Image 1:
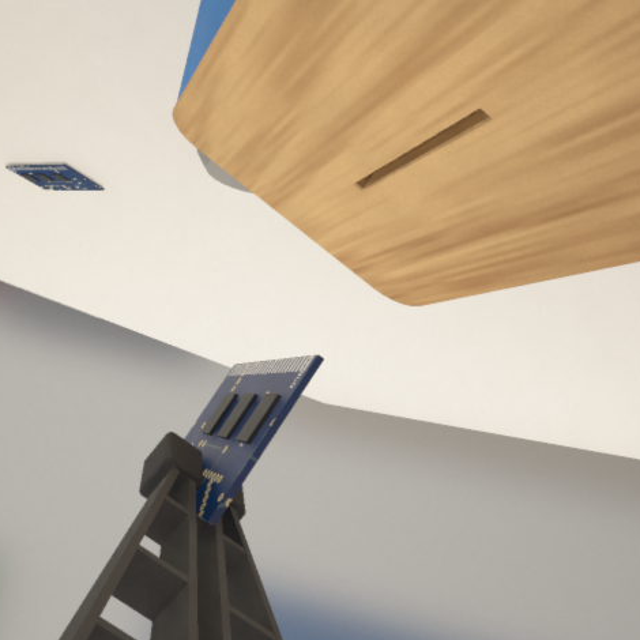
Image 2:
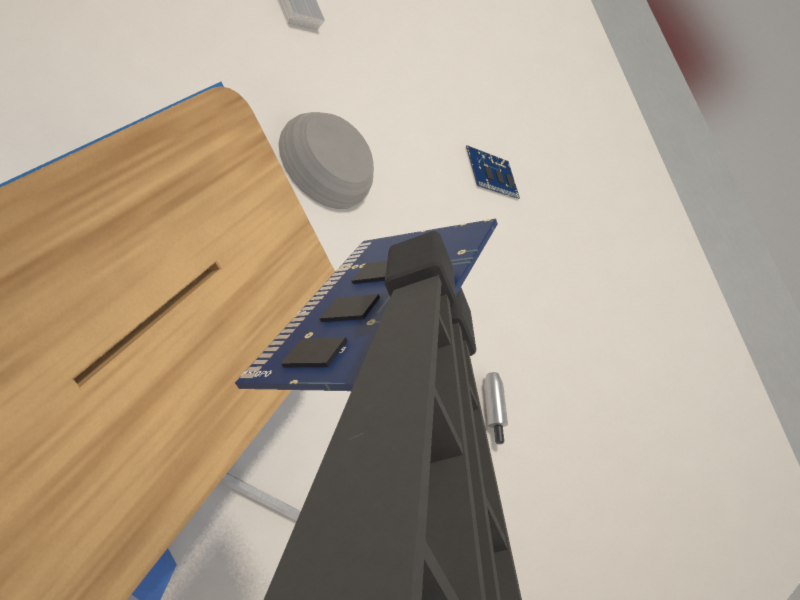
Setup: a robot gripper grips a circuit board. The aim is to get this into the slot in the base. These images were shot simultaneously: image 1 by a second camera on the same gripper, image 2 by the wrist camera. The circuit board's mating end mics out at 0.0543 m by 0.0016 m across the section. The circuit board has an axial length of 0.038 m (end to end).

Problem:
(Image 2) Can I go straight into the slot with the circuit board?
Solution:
Yes. It's lined up and straight, so push it straight in.
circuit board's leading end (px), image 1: (272, 361)
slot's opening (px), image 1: (411, 156)
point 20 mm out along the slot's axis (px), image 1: (367, 223)
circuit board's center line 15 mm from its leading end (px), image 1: (236, 416)
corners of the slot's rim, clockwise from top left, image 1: (354, 184), (479, 109), (489, 118), (362, 190)
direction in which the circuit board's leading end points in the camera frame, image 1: [0.56, -0.82, 0.12]
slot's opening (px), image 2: (156, 317)
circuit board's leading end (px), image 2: (309, 303)
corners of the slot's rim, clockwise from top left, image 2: (74, 379), (216, 262), (220, 269), (80, 387)
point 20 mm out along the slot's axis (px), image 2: (200, 313)
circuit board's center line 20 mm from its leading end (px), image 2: (380, 297)
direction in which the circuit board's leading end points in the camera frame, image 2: [-0.83, 0.09, 0.55]
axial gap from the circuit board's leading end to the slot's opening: 60 mm
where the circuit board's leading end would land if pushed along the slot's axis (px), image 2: (157, 318)
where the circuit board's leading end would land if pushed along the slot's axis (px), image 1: (410, 155)
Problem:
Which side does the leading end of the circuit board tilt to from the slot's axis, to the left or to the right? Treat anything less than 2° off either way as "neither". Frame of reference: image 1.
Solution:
neither
